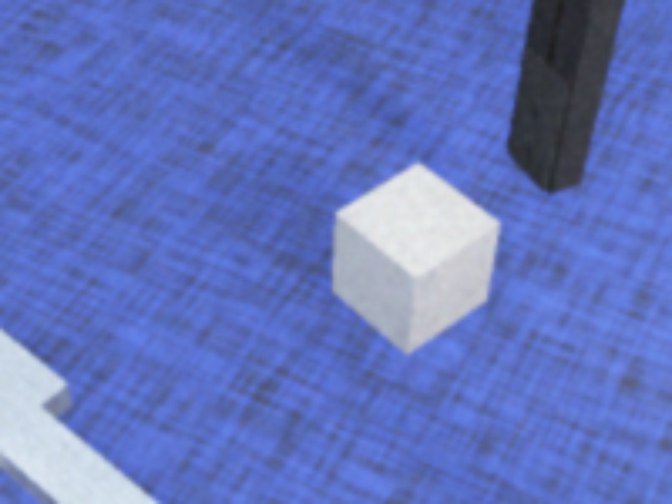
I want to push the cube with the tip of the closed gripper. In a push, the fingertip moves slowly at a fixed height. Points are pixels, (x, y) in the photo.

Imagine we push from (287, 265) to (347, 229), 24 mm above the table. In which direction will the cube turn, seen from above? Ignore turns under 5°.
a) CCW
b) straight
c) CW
c
